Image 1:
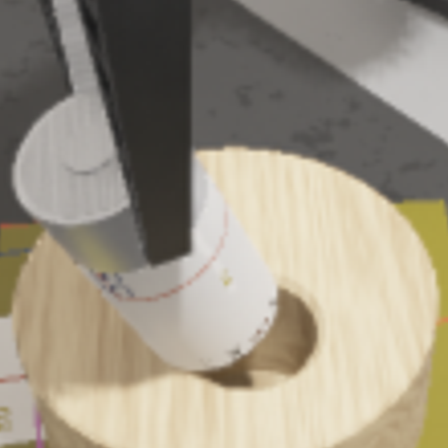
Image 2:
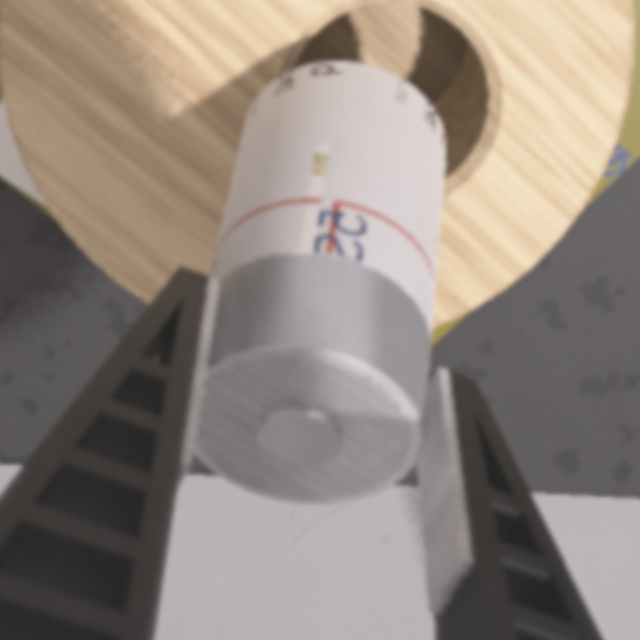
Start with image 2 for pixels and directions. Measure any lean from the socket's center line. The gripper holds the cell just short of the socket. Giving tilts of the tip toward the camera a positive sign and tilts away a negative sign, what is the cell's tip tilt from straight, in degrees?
+17°
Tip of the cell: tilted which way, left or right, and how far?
9° to the right
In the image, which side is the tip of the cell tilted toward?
Right
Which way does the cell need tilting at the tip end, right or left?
Left
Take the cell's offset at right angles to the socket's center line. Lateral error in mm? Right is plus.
-7.7 mm
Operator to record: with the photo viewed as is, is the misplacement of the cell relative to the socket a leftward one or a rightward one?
Leftward
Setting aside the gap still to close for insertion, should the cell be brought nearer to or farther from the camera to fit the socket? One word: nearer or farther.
nearer
